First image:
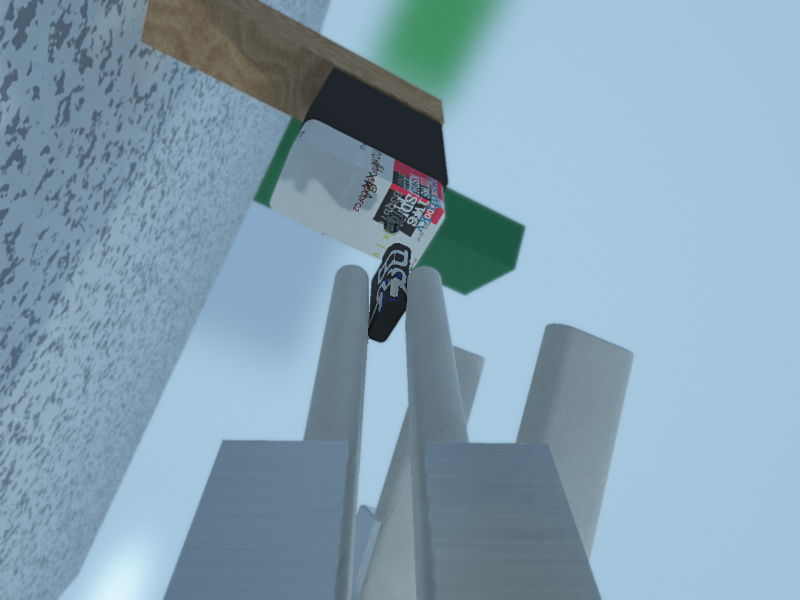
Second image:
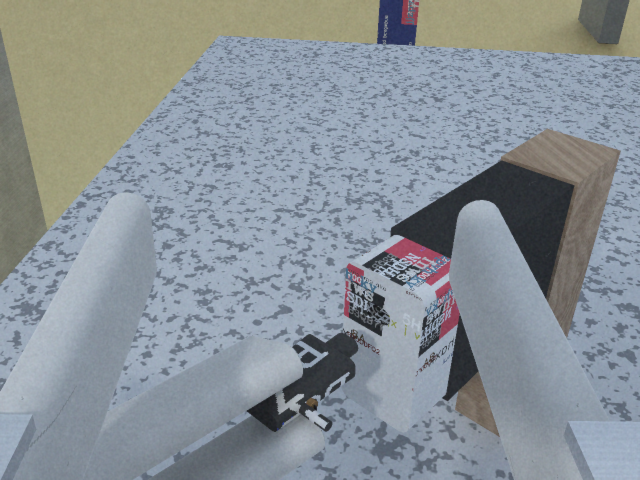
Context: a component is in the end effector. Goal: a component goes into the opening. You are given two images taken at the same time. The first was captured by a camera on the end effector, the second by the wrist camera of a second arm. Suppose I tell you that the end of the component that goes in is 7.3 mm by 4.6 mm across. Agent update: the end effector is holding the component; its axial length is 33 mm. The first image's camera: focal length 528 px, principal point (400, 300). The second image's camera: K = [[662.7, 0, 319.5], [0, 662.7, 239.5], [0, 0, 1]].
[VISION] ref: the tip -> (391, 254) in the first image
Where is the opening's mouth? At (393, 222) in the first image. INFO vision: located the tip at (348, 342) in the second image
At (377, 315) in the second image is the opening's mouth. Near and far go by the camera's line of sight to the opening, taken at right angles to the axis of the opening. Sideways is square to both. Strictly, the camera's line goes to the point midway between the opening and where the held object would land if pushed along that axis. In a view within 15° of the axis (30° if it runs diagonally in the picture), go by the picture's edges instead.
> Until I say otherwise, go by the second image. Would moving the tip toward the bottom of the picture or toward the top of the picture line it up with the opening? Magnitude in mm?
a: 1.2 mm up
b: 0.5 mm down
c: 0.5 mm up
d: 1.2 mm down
a
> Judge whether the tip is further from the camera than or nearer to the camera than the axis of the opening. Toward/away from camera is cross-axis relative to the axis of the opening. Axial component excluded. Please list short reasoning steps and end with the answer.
The second image: tip at (348, 342), opening at (377, 315)
The first image: tip at (391, 254), opening at (393, 222)
Let g be the gap along the axis, d the offset away from the second image's camera, and s the offset downward in the second image
s ≈ 1.2 mm
In the second image it looks 10.3 mm out along the axis: 0.77 g + 0.64 d = 10.3
In the first image it looks 9.5 mm out along the axis: 0.46 g - 0.75 d + 0.47 s = 9.5
Solving: g = 15.4 mm, d = -2.5 mm
Answer: Nearer
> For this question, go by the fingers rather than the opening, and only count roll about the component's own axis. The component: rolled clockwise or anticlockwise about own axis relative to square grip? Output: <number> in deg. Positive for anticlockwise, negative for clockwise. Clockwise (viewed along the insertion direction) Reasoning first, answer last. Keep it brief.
Across its tip, its midline runs from (337, 336) to (358, 348)
Square in the fingers, that would run from (338, 341) to (358, 343)
So it's rolled about 25° clockwise
Answer: -25
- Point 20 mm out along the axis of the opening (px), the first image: (391, 254)
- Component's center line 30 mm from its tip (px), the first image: (387, 315)
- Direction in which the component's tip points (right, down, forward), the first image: [0.03, -0.58, 0.81]
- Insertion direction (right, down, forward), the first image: [0.03, -0.58, 0.81]
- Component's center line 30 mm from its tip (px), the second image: (264, 404)
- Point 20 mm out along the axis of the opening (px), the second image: (329, 350)
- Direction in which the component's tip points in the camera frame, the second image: [0.68, -0.38, 0.63]
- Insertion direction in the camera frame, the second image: [0.67, -0.38, 0.63]
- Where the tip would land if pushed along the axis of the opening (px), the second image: (384, 315)
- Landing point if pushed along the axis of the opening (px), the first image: (393, 230)
